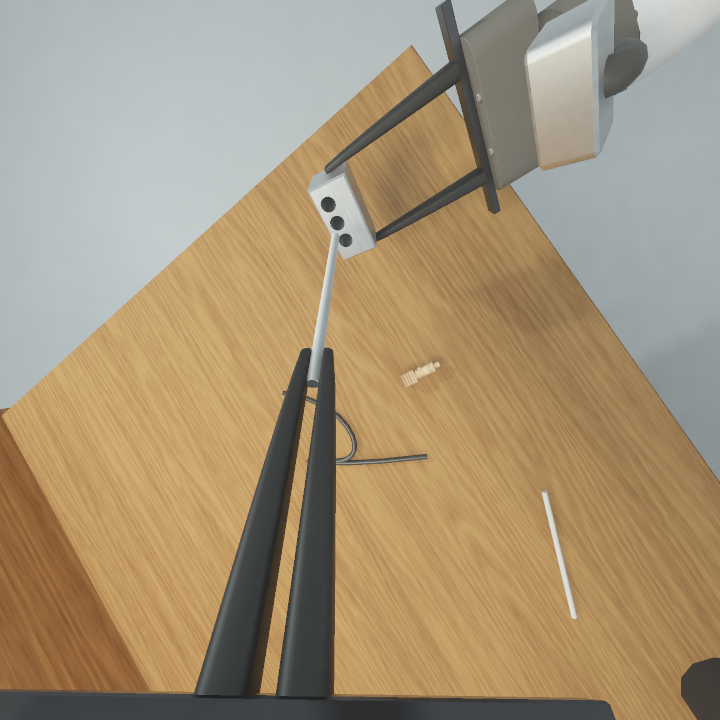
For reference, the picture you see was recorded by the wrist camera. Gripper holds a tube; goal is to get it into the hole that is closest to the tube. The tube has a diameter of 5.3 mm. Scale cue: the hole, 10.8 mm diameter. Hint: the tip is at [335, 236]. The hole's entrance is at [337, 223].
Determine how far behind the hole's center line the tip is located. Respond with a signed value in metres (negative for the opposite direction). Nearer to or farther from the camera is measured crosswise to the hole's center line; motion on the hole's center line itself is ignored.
-0.0008
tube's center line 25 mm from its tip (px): [332, 253]
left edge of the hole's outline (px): [330, 221]
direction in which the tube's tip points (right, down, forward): [0.01, -0.71, 0.70]
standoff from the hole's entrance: 0.0240 m
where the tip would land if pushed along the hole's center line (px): [337, 222]
